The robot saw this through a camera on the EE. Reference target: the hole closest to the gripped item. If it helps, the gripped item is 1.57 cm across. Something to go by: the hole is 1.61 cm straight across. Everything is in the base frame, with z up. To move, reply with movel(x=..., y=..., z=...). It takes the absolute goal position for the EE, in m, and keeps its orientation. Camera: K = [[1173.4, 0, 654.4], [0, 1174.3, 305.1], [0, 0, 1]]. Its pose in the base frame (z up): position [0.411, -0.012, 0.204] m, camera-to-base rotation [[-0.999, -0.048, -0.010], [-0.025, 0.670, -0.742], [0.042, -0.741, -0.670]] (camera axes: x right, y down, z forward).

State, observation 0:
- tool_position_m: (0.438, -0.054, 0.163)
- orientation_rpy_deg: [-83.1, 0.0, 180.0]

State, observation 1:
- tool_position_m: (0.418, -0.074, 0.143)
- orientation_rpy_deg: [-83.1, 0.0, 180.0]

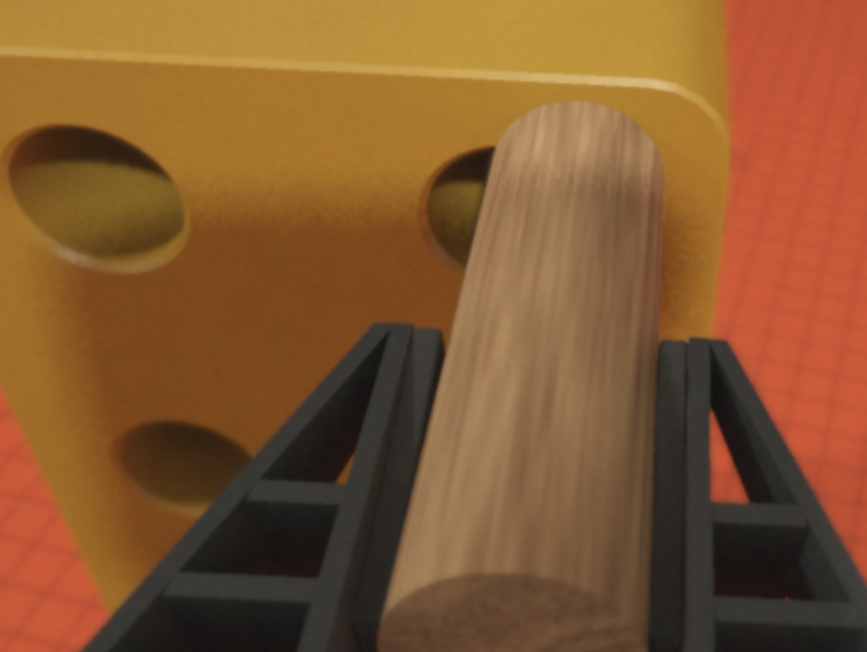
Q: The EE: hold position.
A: movel(x=0.418, y=-0.074, z=0.143)
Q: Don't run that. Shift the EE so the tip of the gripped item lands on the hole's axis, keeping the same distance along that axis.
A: movel(x=0.424, y=-0.074, z=0.137)
